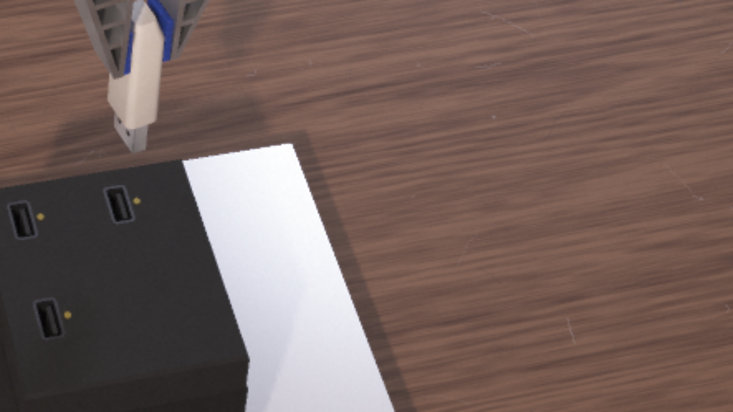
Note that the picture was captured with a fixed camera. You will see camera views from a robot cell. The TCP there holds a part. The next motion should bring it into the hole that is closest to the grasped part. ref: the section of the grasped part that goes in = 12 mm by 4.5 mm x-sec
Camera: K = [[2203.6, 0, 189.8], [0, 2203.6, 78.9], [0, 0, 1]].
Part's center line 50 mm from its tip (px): [139, 14]
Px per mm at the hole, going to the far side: 2.6
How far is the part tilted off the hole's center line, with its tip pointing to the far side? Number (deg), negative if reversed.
-0.2
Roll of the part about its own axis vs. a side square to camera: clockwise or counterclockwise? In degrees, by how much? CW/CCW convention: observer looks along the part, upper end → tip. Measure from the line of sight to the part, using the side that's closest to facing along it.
Counterclockwise, 30.5°
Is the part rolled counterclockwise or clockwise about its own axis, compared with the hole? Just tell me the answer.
Counterclockwise
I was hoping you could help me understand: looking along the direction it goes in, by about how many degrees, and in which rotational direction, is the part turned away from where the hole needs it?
13.4° counterclockwise
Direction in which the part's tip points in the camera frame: [-0.07, 0.68, 0.73]
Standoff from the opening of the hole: 25.7 mm
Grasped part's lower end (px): [129, 137]
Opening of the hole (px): [119, 204]
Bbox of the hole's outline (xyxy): [105, 187, 132, 222]
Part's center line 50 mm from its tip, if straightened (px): [136, 15]
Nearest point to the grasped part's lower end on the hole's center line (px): [122, 146]
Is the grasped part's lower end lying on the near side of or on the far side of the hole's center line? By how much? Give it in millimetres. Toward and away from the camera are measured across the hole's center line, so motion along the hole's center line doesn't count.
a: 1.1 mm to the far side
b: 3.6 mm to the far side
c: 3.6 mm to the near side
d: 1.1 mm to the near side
b
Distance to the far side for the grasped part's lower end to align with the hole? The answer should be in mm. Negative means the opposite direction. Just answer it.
-3.6
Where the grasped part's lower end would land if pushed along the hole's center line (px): [126, 195]
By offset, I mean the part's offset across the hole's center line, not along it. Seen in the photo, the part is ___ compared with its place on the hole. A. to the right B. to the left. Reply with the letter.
A
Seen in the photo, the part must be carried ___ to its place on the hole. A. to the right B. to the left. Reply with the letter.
B
